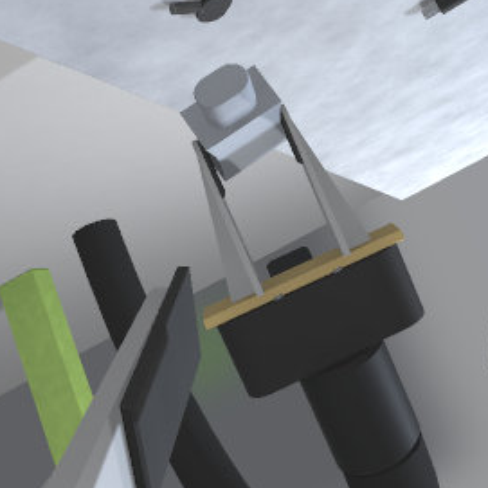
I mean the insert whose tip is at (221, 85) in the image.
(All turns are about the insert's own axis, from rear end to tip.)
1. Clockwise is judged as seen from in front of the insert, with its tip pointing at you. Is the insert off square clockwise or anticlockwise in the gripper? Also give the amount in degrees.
anticlockwise, 12 degrees
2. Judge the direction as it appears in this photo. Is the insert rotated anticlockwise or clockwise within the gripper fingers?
anticlockwise
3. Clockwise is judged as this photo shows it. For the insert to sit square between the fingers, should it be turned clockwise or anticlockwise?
clockwise
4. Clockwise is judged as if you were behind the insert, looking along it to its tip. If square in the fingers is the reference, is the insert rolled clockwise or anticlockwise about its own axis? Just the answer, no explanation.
clockwise
